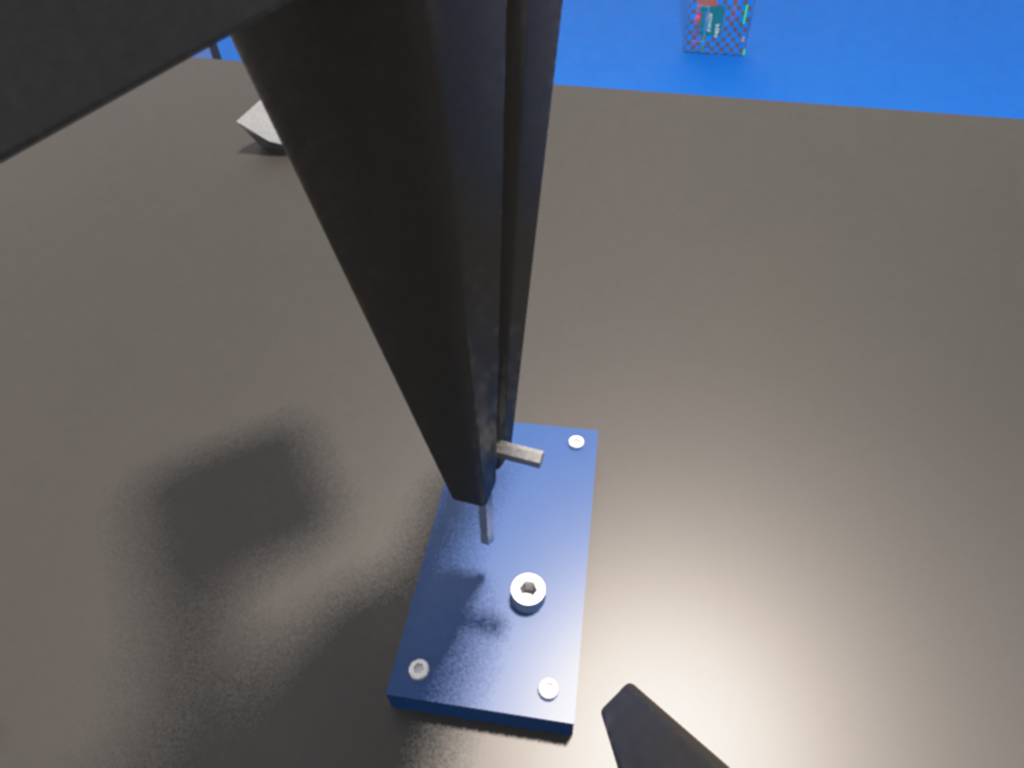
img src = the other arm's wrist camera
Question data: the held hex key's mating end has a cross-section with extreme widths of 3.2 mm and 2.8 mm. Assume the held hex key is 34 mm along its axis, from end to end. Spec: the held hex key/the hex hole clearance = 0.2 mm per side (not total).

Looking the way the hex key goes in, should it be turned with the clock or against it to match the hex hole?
Against it
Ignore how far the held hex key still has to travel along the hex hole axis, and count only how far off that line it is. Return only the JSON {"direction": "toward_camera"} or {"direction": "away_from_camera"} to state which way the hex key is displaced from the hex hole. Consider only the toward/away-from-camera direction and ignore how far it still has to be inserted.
{"direction": "away_from_camera"}
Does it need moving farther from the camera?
No.
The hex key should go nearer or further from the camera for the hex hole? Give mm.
Nearer, 8 mm.
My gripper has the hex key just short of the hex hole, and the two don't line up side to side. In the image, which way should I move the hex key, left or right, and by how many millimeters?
Right, 8 mm
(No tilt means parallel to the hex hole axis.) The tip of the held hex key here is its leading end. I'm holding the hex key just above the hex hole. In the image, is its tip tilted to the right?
No
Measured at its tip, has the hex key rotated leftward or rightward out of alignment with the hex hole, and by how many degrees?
Leftward, 2°
